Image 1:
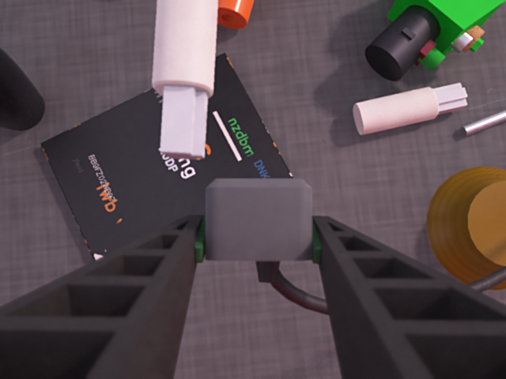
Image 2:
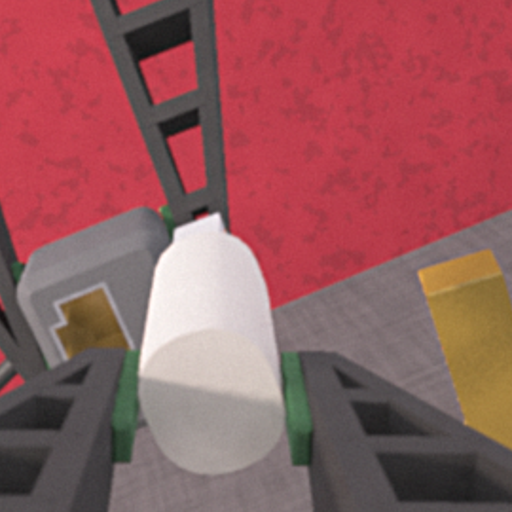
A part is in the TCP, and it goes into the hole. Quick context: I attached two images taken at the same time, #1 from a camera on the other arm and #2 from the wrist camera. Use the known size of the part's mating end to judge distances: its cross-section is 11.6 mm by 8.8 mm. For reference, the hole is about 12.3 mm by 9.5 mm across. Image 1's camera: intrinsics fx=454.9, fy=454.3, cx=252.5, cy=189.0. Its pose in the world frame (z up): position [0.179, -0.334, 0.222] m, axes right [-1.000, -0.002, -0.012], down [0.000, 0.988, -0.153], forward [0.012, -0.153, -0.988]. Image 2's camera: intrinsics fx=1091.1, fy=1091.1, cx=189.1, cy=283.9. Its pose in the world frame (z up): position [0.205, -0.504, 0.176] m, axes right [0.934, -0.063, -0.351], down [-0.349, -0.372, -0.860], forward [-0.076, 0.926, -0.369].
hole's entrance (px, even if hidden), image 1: (267, 181)
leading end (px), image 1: (179, 156)
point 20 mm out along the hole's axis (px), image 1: (267, 101)
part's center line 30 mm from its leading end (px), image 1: (186, 29)
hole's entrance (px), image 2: (97, 331)
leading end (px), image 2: (211, 257)
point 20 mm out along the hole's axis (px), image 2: (89, 381)
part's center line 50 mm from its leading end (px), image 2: (211, 393)
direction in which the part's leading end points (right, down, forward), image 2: [0.02, -0.30, 0.95]
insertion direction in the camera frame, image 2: [-0.03, -0.29, 0.96]
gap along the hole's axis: 5 mm
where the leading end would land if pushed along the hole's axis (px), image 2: (209, 247)
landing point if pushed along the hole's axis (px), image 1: (179, 179)
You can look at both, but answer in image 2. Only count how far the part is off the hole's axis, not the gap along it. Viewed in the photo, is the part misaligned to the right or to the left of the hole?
Right
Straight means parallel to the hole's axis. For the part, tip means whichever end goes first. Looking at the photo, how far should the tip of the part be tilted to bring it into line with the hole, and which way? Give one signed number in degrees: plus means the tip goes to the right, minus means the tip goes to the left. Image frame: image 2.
-3°
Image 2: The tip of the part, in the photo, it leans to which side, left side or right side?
right
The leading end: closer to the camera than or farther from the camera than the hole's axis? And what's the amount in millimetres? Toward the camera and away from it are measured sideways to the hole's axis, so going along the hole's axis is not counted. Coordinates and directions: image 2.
closer, 13 mm
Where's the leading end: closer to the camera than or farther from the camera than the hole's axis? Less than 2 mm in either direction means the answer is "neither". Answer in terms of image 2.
closer
